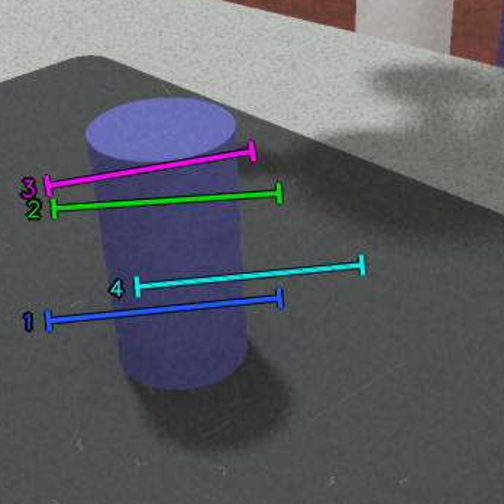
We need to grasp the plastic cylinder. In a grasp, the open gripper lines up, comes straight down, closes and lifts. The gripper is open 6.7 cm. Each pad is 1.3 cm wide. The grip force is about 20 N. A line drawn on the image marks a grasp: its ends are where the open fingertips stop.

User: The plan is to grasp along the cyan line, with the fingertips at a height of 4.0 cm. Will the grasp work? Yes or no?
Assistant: No
